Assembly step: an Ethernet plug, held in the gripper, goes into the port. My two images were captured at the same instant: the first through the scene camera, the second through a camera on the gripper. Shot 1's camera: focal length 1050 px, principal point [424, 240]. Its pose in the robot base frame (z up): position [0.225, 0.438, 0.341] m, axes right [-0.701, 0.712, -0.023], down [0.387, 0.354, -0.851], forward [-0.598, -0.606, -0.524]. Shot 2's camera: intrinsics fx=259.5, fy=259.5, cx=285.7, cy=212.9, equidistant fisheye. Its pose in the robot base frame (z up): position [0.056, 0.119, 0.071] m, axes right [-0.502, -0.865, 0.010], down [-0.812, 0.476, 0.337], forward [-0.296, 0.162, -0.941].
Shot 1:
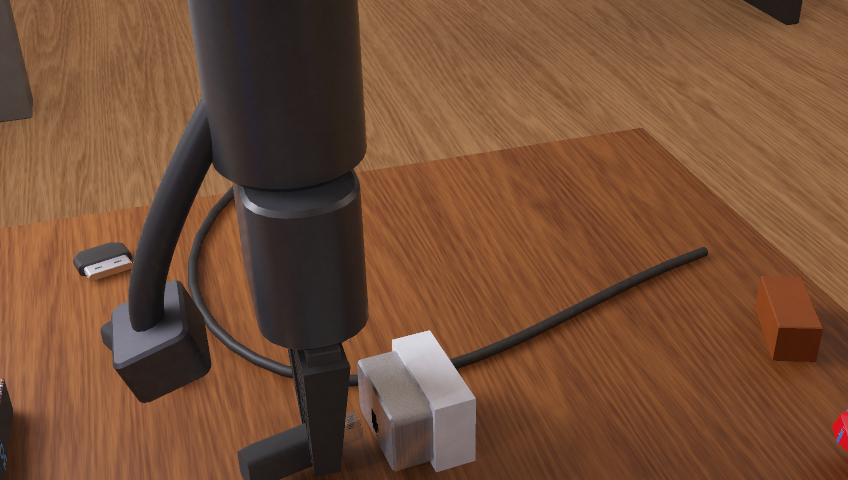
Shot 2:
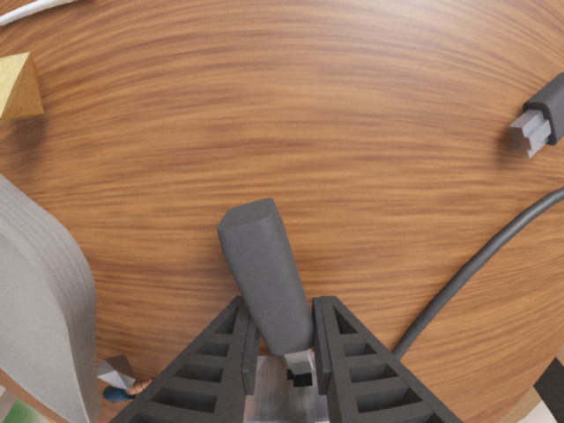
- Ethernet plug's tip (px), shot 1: [357, 424]
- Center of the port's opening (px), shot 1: [374, 421]
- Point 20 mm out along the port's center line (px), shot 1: [333, 432]
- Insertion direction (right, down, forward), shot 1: [0.93, -0.21, 0.30]
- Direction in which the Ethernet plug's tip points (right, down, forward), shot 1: [0.86, -0.28, 0.43]
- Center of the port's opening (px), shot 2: [302, 373]
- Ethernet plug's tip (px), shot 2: [302, 360]
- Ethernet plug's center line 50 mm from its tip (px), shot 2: [254, 236]
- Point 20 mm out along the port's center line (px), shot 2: [297, 339]
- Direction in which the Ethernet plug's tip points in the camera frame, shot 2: [0.27, 0.90, 0.34]
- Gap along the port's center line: 7.8 mm
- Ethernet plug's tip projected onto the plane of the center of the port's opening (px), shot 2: [304, 372]
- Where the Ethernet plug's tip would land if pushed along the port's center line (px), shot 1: [373, 420]

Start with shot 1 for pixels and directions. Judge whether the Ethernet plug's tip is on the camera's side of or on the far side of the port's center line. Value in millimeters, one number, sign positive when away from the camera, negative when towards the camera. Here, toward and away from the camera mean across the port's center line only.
0.8

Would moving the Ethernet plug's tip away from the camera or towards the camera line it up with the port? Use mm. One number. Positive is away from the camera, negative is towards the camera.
-0.8

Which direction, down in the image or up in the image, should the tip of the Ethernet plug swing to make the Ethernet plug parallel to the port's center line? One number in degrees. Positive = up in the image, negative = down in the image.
-6

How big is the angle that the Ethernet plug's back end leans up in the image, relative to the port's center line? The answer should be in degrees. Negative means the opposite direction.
-6

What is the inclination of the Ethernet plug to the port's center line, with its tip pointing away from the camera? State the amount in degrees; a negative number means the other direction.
7

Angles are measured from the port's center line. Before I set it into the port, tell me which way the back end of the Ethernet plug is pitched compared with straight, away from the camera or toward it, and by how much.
Toward the camera by 7°
